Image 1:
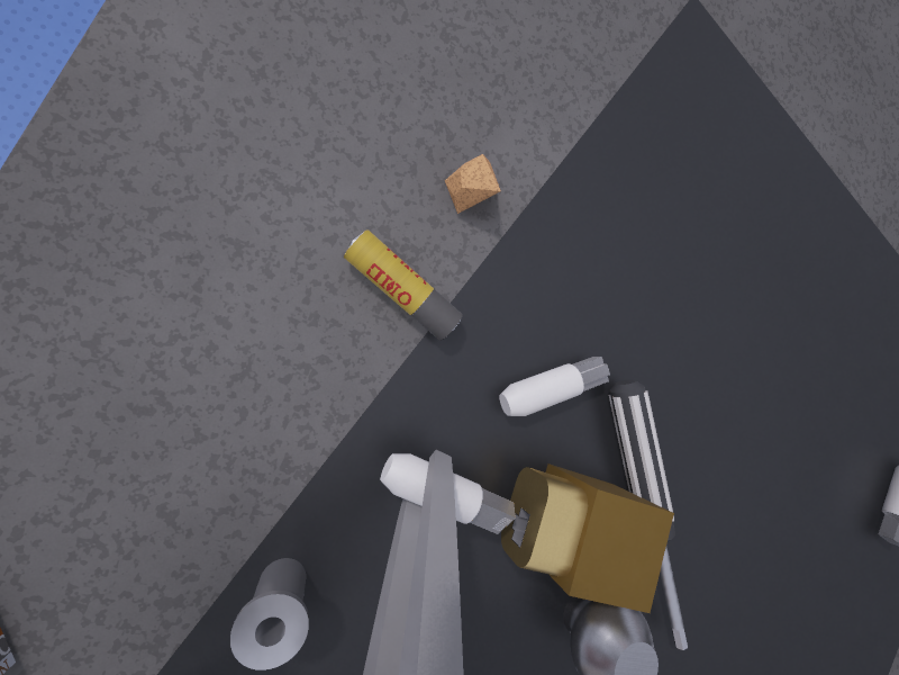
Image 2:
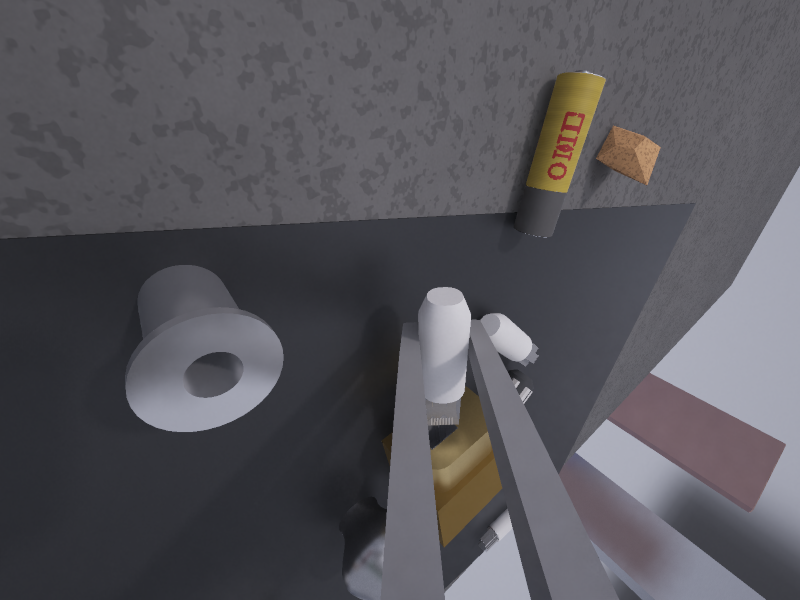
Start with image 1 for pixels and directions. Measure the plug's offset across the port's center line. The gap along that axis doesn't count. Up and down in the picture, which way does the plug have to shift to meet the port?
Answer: Down

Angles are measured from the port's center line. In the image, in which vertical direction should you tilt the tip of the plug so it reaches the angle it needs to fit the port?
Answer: Up

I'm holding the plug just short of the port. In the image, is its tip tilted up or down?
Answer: Down

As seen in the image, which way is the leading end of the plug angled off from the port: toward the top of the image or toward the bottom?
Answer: bottom

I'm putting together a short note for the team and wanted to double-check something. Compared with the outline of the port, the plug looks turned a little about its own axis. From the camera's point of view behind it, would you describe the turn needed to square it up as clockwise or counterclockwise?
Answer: Counterclockwise

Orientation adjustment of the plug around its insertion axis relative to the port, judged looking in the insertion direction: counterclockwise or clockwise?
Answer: counterclockwise
